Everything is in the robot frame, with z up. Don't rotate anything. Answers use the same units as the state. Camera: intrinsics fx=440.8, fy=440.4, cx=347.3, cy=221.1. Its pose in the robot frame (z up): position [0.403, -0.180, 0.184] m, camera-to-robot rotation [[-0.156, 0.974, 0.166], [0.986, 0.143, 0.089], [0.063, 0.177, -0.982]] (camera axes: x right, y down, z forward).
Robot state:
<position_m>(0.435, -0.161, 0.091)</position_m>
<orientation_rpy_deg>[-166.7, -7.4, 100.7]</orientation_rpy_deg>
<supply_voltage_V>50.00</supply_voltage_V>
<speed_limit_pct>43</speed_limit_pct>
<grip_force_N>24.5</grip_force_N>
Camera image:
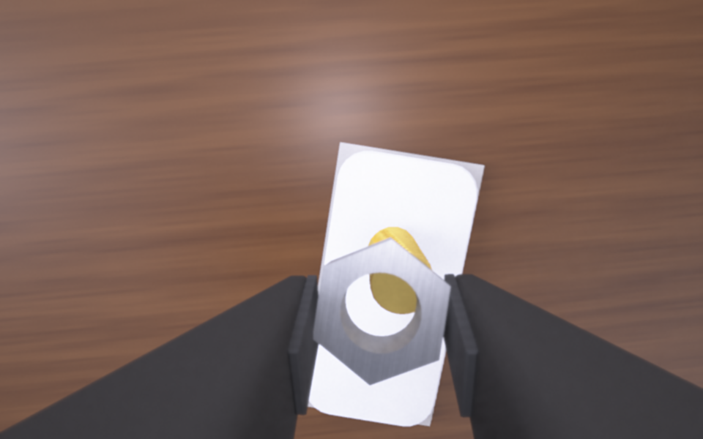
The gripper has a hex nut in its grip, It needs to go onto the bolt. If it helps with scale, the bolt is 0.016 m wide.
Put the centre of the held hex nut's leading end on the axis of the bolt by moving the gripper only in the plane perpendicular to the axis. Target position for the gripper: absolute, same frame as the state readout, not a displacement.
(0.431, -0.156, 0.091)
